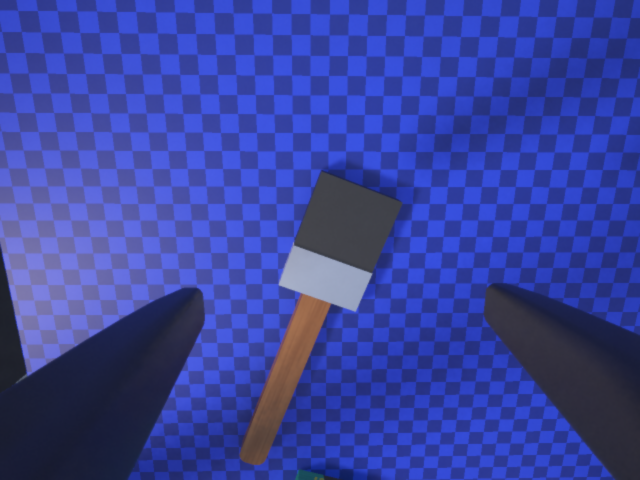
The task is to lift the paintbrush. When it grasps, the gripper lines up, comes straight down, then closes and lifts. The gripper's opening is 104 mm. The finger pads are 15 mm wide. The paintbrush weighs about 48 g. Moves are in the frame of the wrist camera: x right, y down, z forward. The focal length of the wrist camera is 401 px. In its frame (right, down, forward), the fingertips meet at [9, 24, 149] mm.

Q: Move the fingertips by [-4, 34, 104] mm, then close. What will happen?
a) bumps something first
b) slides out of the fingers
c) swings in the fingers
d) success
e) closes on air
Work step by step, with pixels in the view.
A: Open fingertips: [245, 333] and [411, 330]
Their height above the table: 7 mm
Way in: clear.
The fingers overlap it by 5 mm from their tips.
Width at the pads: 19 mm
Once gripped, the pads press on it about 5° from head-on.
Weight: about 48 g
Center of mass: [314, 302], 21 mm horizontally from the middle of where it's gripped
The pads can hold that.
Answer: d

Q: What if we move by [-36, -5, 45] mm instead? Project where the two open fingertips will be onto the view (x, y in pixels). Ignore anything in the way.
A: [157, 280] and [372, 277]

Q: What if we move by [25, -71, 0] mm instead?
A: [271, 112] and [550, 110]

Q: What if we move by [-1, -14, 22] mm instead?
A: [216, 263] and [461, 260]

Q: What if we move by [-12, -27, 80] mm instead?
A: [223, 235] and [406, 233]

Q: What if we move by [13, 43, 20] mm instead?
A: [249, 400] and [496, 395]

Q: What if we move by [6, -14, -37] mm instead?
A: [186, 278] and [558, 273]

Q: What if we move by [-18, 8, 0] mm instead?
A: [156, 329] and [437, 324]
